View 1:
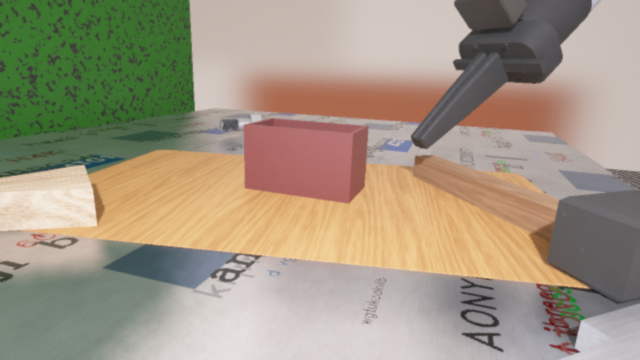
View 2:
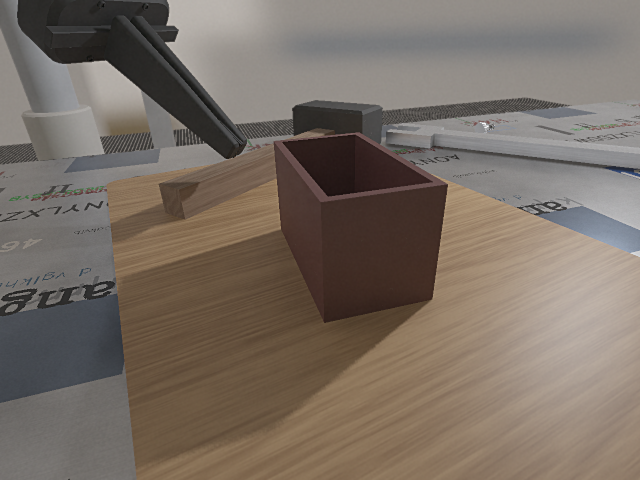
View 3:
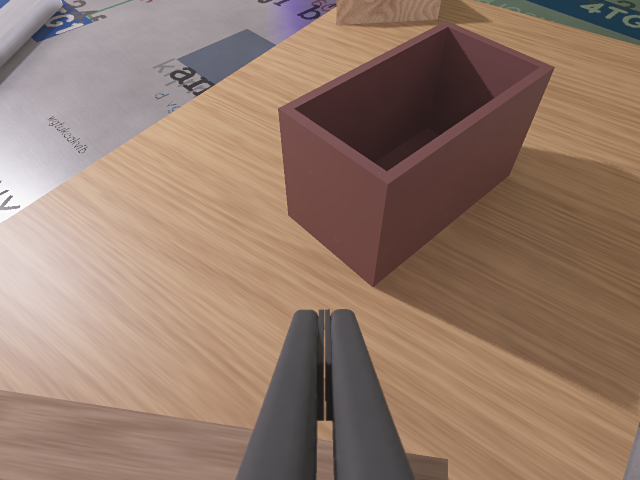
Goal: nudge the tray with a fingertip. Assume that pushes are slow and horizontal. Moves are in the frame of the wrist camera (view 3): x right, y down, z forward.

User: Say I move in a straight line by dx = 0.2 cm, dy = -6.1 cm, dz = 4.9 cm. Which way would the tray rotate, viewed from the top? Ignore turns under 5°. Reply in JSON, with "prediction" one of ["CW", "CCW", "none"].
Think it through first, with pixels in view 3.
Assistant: The push goes from [324, 332] to [328, 145].
In view 3, it goes mostly up.
The center of mass is at [410, 154]. Projected to the push's height, it's at [416, 120].
The push's line passes left of the center of mass.
Pushing up, left of the center of mass, turns it clockwise.
Answer: {"prediction": "CW"}
